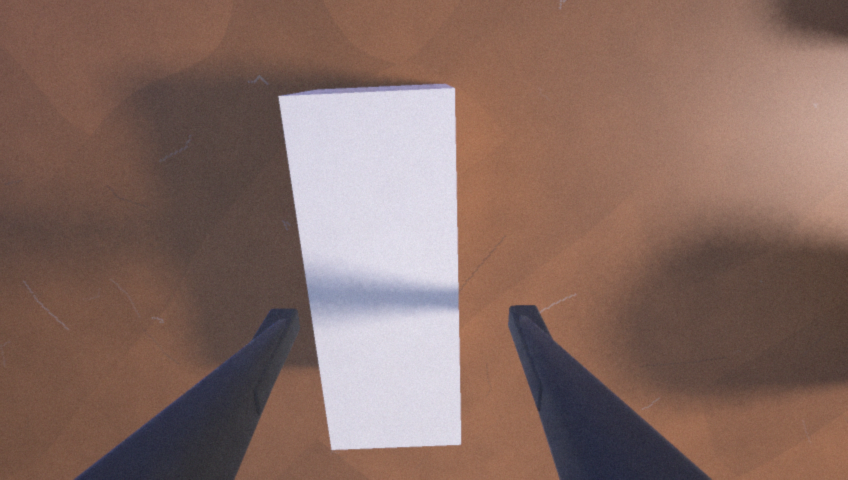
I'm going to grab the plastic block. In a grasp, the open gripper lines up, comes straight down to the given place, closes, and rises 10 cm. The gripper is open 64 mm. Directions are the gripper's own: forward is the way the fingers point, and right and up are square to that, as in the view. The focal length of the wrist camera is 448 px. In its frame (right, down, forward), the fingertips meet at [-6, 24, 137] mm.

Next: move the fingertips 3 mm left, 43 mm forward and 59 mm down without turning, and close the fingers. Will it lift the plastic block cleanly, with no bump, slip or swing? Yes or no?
Yes

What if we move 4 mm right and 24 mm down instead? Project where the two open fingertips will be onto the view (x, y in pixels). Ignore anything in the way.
[320, 383] and [516, 380]

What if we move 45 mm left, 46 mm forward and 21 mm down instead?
[225, 306] and [378, 304]
